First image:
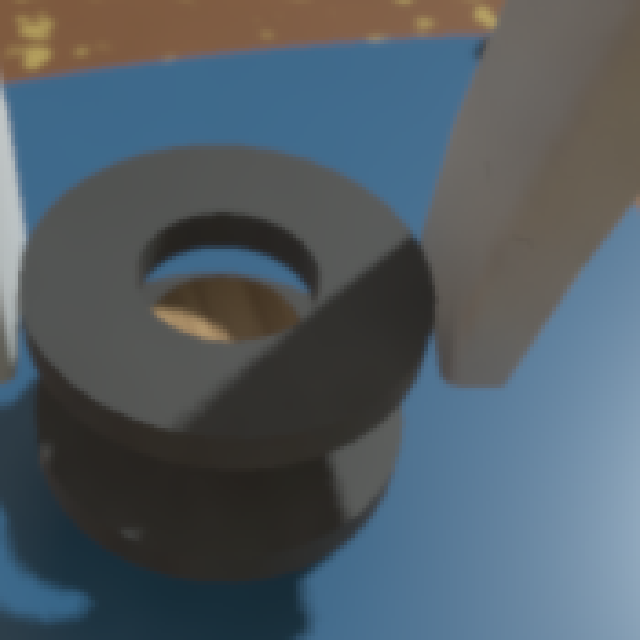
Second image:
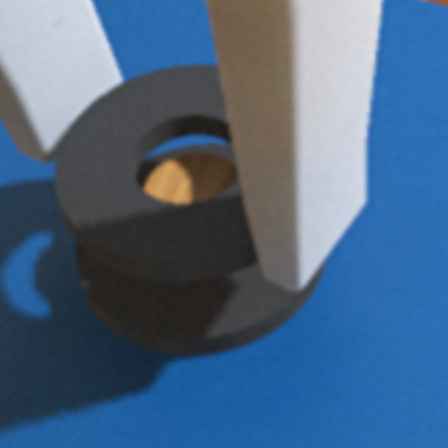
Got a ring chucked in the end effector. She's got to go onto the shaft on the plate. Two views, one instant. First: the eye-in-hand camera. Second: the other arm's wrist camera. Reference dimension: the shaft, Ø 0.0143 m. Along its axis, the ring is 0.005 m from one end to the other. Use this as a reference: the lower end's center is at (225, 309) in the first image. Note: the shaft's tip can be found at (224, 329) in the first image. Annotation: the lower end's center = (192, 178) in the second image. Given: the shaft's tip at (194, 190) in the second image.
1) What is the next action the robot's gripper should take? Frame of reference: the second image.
It's lined up and straight, so guide it straight on.
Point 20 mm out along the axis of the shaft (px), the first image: (236, 162)
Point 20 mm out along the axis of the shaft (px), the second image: (178, 95)
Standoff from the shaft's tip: 0.3 cm
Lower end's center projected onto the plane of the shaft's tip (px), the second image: (194, 190)
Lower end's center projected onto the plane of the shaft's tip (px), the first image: (224, 328)
